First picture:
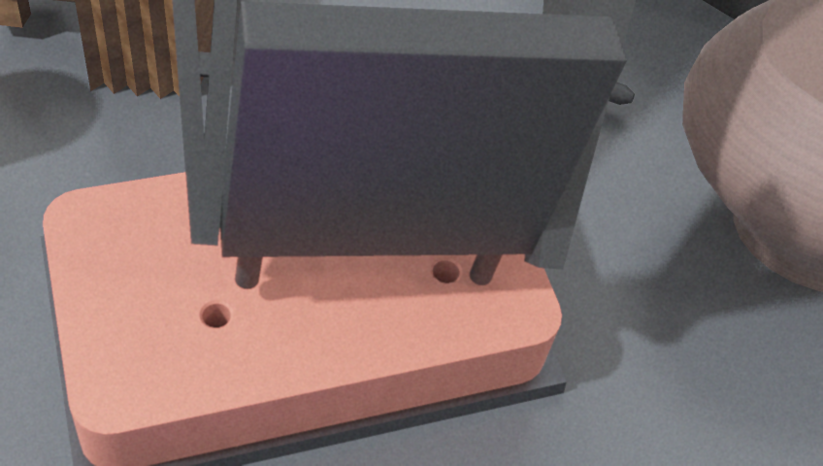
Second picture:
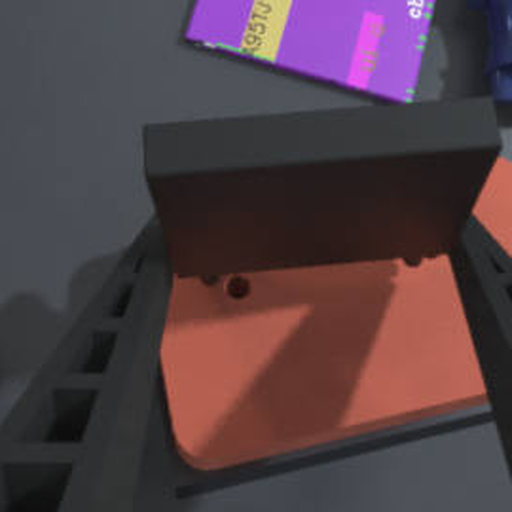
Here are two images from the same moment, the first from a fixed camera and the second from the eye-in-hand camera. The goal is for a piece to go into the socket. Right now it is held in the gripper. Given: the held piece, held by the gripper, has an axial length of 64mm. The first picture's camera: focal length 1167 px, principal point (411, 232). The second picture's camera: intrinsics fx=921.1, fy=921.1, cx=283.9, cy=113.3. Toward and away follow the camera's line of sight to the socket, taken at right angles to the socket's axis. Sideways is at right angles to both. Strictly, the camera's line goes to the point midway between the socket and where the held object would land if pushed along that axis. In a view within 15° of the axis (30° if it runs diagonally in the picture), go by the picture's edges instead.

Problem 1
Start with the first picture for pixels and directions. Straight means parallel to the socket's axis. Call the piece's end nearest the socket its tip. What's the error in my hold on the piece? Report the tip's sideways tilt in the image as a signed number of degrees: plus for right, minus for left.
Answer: -5°
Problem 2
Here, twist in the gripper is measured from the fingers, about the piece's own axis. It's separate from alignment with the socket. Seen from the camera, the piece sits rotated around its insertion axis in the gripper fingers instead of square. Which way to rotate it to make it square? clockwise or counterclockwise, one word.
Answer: clockwise
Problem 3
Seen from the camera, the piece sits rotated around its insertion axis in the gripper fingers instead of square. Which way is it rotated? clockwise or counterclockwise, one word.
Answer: counterclockwise
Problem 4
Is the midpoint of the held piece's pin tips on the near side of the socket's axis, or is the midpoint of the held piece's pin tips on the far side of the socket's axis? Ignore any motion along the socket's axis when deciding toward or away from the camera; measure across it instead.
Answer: Far side
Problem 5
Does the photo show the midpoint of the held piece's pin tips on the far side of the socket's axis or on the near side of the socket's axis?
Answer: Far side
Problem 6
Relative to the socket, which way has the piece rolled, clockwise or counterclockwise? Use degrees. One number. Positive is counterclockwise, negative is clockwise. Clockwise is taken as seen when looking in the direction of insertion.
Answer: -8
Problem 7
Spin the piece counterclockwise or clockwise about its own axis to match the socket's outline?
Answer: Counterclockwise
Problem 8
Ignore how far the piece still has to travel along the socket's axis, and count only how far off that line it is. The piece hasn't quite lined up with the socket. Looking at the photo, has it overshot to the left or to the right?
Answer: It has overshot to the right.
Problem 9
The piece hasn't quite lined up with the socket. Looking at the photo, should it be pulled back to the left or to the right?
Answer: It should be pulled back to the left.
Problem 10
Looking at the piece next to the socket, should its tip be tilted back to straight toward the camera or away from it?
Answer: Its tip should be tilted back away from the camera.
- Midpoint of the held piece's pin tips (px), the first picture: (366, 279)
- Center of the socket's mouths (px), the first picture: (334, 291)
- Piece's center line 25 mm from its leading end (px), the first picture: (390, 196)
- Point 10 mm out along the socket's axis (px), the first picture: (337, 261)
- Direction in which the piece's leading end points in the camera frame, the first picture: [-0.19, 0.58, 0.79]
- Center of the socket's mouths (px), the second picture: (336, 266)
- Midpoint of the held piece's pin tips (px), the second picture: (311, 267)
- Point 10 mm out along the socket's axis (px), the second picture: (342, 250)
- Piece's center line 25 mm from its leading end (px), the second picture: (314, 225)
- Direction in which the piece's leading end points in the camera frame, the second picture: [0.00, 0.47, 0.88]
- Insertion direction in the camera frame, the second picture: [-0.09, 0.48, 0.87]
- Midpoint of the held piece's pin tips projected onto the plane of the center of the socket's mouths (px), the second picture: (310, 271)
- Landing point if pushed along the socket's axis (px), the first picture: (364, 286)
